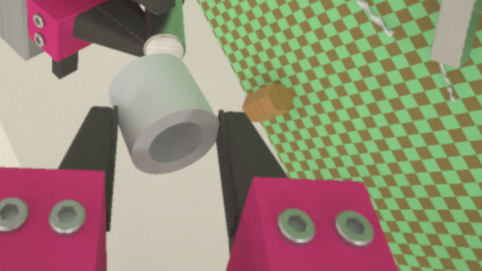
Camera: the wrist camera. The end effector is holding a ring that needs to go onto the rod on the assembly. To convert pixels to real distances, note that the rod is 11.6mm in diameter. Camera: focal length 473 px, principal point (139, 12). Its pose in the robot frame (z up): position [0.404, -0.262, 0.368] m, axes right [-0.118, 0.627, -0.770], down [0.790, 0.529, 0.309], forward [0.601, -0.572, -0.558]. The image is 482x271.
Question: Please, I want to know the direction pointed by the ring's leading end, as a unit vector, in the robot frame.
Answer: [0.04, -0.93, -0.35]
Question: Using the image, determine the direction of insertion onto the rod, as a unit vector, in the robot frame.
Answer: [0.00, -0.76, -0.65]
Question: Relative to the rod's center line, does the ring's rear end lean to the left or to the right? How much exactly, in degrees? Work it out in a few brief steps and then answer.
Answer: Leading end at (148, 84)
10 mm back along its center line: (163, 115)
If it were straight, that would be at (148, 117)
The difference has a component of 15.2 px to the right
At about 4.44 px/mm, that's 15.2 / 4.44 = 3.4 mm
Its rear end leans asin(3.4 / 10) = 20° that way, so its leading end points to the left
Answer: 20 degrees right
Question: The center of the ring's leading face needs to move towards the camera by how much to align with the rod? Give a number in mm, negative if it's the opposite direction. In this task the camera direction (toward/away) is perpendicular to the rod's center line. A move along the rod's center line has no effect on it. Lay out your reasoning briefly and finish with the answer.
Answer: Leading end at (148, 84), rod at (164, 51)
Gap along the axis ≈ 15.3 mm
Pushed straight on, it lands at (149, 43)
Its miss has a component of 8.2 px nearer to the camera
Scale that way ≈ 2.8 px/mm
Offset = 8.2 / 2.8 = 2.9 mm
Answer: -2.9
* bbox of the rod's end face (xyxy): [146, 37, 183, 65]
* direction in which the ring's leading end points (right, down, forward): [-0.32, -0.57, 0.76]
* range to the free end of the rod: 12.9 cm
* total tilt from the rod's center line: 20 degrees
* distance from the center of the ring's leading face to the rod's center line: 5.1 mm
